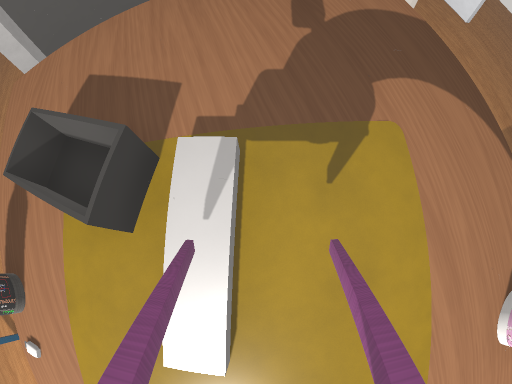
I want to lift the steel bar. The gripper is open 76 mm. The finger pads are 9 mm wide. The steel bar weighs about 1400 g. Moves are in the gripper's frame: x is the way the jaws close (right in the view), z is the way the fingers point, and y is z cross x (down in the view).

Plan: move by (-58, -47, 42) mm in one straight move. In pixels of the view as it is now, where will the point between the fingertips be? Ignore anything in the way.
(174, 148)

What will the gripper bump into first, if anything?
The tray

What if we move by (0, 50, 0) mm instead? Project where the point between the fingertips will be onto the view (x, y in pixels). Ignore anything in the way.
(261, 307)

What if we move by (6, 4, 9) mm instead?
(272, 243)
